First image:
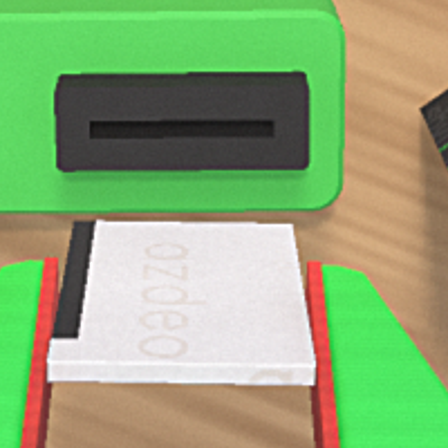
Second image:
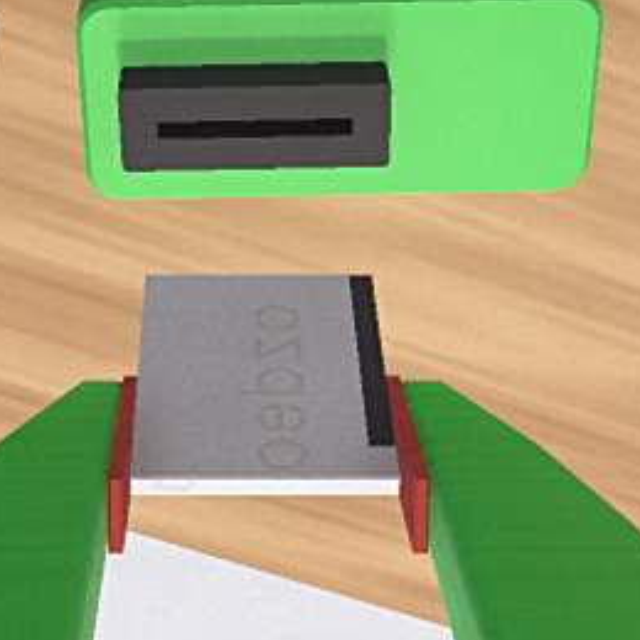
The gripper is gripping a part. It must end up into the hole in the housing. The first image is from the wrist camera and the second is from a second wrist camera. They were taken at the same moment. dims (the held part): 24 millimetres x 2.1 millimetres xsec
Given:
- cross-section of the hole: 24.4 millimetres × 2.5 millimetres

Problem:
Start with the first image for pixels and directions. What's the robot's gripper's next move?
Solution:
It's lined up and straight, so guide it straight in.

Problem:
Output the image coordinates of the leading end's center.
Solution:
[182, 230]

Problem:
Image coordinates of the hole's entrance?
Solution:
[182, 129]

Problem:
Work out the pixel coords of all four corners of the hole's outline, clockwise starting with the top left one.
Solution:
[89, 121], [274, 119], [274, 137], [90, 139]

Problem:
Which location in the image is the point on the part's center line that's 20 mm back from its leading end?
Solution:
[181, 313]

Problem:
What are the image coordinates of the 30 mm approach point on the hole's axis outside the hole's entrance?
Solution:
[181, 218]

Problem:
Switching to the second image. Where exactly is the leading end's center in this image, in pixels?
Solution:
[258, 281]

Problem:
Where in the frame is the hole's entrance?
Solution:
[255, 128]

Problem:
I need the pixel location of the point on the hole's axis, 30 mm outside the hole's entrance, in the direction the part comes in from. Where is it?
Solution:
[259, 265]

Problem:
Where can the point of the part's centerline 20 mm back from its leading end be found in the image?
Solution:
[262, 401]

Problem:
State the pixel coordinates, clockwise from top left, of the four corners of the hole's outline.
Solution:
[156, 122], [353, 117], [353, 135], [157, 139]

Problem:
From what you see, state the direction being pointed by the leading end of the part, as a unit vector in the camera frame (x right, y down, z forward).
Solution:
[0.00, -0.50, 0.87]

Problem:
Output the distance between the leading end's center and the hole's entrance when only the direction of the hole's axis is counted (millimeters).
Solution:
33.2

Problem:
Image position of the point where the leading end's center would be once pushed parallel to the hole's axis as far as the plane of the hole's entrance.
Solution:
[253, 128]

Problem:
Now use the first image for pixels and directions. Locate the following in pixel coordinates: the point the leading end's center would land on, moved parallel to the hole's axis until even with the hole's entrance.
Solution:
[183, 129]
